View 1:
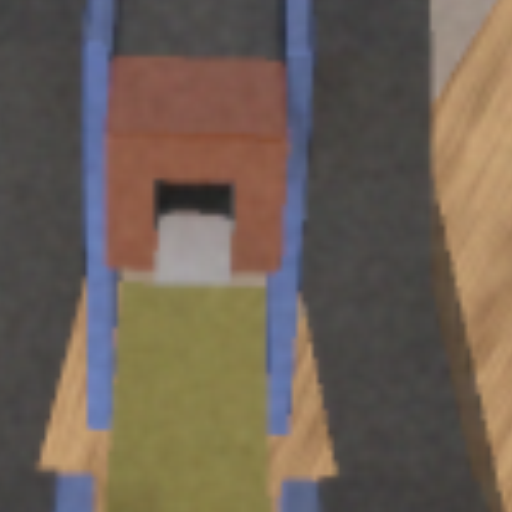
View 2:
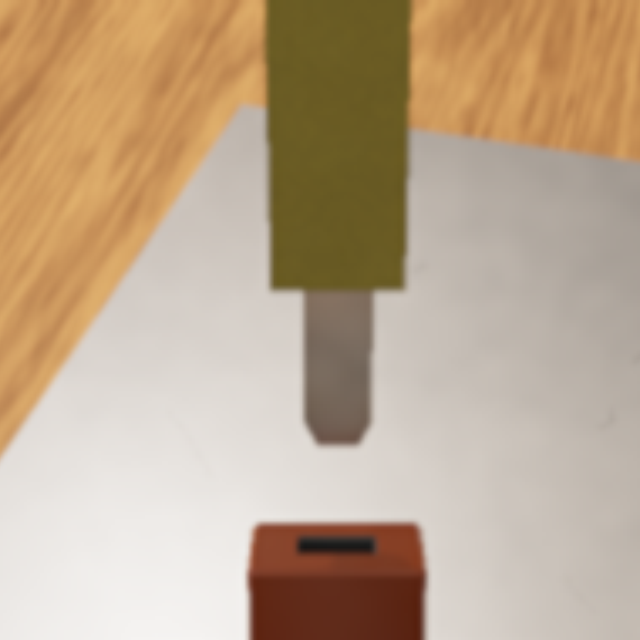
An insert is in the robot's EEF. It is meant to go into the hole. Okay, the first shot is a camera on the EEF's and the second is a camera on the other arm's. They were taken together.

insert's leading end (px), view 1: [195, 225]
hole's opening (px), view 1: [194, 206]
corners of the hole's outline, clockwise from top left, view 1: [156, 182], [233, 185], [232, 229], [156, 226]
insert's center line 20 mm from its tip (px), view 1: [191, 373]
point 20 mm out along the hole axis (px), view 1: [190, 347]
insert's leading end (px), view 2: [337, 442]
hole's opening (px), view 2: [336, 544]
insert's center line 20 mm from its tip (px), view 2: [338, 164]
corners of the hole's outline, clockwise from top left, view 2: [300, 537], [373, 537], [374, 553], [299, 553]
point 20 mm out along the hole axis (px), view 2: [336, 277]
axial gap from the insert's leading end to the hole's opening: 7 mm
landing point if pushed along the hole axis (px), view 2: [337, 534]
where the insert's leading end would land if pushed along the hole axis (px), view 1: [196, 177]

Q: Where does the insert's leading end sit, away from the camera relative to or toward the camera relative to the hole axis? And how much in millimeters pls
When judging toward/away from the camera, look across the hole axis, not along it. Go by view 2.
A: 2 mm away

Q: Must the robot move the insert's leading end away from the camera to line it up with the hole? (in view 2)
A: no

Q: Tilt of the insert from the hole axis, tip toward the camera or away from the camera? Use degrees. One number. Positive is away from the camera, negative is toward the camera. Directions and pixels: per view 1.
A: 0

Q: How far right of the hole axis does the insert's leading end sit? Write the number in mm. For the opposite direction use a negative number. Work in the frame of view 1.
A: 0
